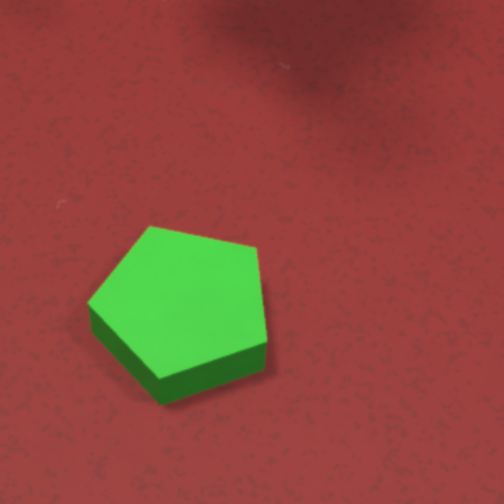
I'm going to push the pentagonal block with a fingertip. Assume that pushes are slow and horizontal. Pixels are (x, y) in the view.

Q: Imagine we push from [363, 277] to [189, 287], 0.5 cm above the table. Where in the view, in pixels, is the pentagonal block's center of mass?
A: [184, 312]

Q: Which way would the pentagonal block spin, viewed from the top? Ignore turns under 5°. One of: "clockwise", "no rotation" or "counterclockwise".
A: counterclockwise
